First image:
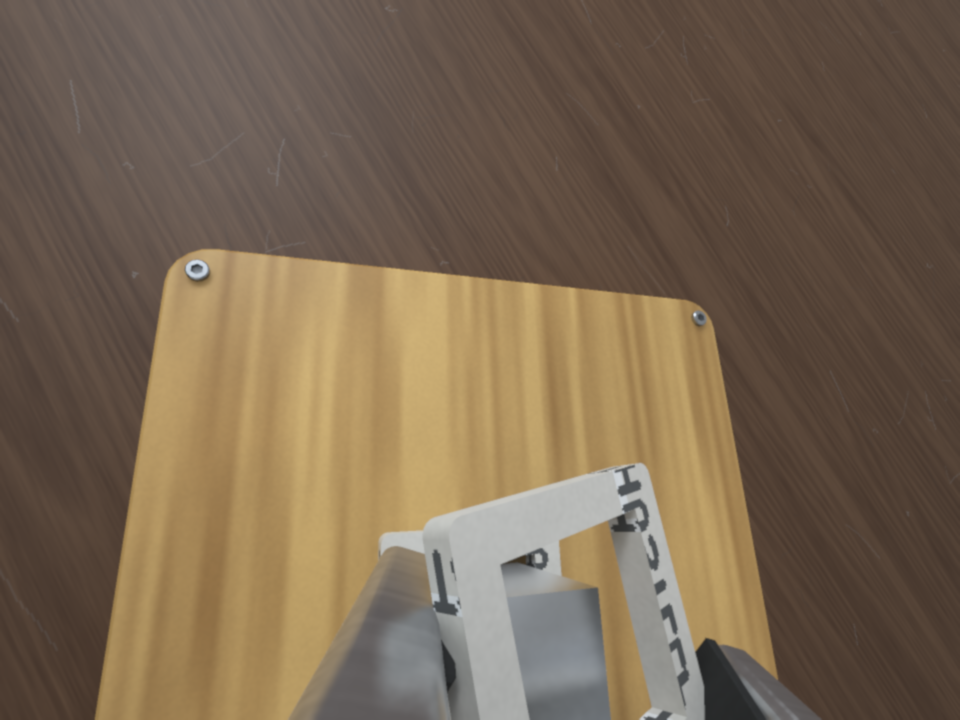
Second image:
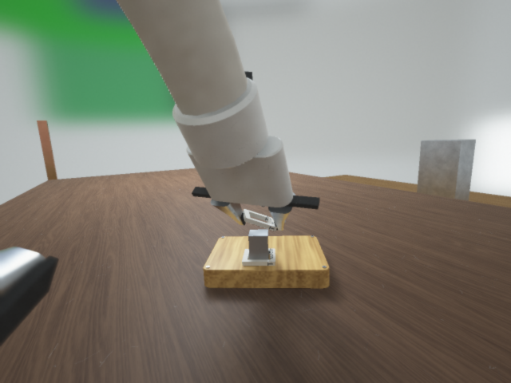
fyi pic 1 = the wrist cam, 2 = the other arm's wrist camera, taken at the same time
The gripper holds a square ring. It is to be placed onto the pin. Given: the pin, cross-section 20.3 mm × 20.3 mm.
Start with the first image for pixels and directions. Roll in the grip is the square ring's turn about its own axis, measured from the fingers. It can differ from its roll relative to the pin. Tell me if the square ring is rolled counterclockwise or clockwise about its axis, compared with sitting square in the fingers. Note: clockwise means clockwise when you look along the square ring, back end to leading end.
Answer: counterclockwise
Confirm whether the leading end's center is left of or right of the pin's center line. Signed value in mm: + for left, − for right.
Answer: 0
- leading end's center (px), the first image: (570, 642)
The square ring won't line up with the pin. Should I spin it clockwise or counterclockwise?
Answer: Spin it 9.9° clockwise.
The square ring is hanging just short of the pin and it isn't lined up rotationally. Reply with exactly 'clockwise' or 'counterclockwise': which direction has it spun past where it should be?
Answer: counterclockwise
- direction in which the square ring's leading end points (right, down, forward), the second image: [-0.34, 0.93, 0.18]
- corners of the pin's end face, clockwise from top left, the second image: (249, 229), (268, 229), (267, 235), (248, 236)
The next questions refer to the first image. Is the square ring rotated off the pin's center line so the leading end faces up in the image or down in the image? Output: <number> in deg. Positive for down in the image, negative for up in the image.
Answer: 3.2
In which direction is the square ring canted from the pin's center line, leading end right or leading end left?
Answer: left
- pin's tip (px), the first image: (537, 680)
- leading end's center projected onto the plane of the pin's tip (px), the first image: (533, 621)
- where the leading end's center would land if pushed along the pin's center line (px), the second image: (258, 230)
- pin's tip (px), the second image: (258, 232)
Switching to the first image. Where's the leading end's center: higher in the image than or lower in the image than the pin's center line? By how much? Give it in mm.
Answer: higher, 7 mm
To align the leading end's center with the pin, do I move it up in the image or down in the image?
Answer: down
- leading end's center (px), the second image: (258, 221)
